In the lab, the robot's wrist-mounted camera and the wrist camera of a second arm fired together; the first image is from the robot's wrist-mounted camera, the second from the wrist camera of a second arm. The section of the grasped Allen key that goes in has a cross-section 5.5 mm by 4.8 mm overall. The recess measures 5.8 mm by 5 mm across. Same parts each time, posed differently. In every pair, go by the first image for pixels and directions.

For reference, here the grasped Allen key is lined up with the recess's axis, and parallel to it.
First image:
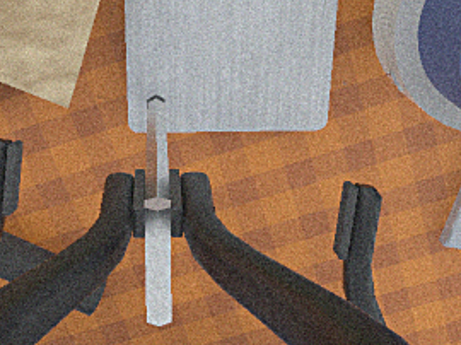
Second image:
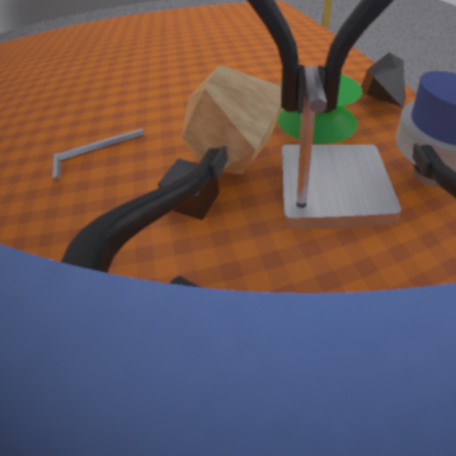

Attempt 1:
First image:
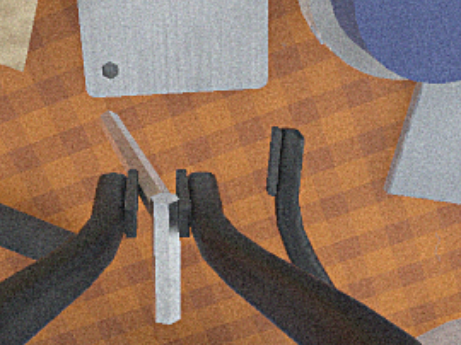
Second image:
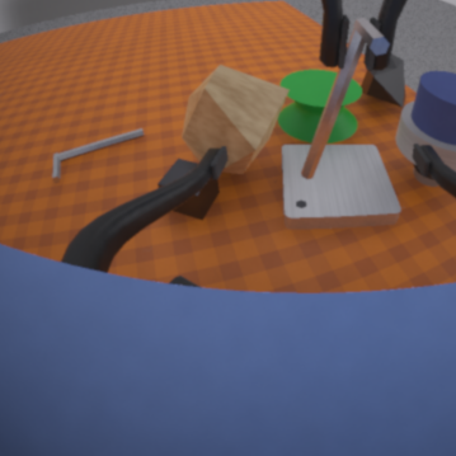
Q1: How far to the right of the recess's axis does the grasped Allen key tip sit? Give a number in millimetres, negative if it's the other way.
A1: 2
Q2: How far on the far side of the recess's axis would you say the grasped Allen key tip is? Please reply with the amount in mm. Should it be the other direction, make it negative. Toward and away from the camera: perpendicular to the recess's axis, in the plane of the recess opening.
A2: 7
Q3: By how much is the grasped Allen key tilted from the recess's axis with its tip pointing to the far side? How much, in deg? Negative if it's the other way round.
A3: 6

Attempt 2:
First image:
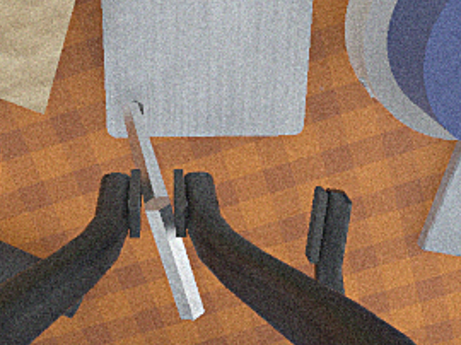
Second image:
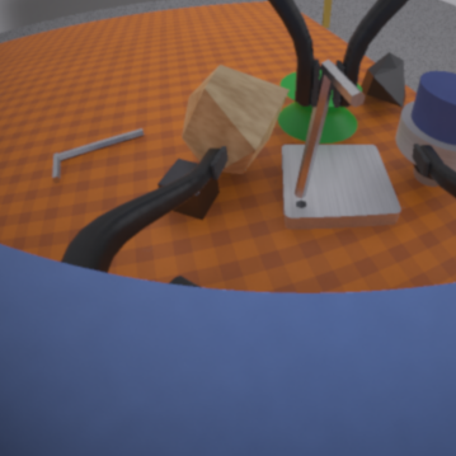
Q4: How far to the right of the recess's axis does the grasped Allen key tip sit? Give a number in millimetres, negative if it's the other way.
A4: -1
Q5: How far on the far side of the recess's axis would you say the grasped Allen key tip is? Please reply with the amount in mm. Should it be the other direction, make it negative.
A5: -1
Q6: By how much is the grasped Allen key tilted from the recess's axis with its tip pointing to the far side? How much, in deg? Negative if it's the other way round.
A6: 1
